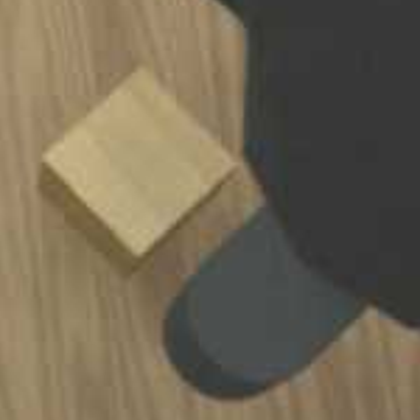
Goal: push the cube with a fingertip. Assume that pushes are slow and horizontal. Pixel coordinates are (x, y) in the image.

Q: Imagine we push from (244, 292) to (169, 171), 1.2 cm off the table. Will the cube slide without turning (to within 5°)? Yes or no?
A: No
